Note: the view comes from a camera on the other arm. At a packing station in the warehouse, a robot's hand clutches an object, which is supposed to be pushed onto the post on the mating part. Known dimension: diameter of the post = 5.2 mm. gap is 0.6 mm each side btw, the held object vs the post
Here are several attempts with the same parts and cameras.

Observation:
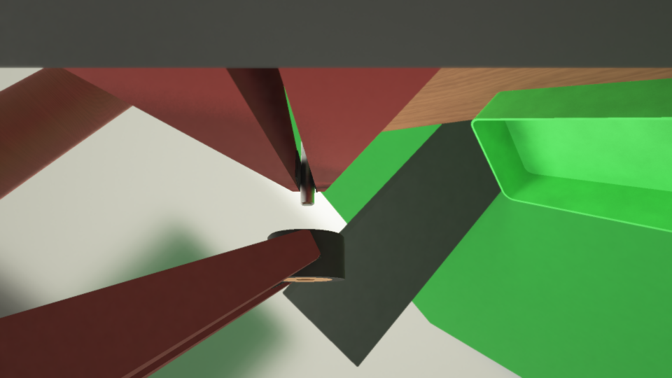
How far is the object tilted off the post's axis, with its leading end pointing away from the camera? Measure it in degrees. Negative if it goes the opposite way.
4

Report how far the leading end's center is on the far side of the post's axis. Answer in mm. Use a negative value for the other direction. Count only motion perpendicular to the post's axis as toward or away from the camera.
2

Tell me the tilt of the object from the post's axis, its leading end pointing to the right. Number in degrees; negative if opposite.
0

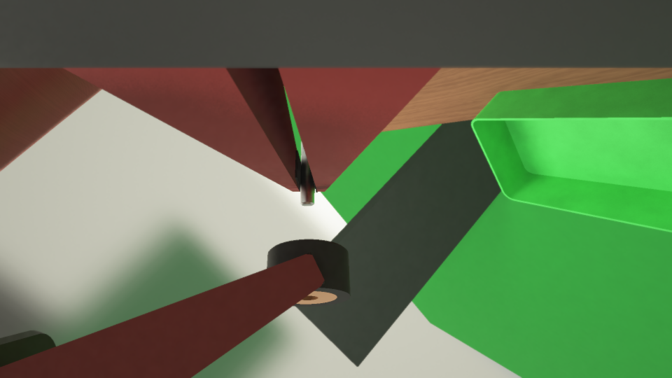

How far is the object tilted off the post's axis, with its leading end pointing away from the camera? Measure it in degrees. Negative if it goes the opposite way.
15

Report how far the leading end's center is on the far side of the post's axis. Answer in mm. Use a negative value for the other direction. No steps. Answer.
-3

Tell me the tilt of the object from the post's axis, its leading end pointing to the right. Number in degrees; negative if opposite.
-1
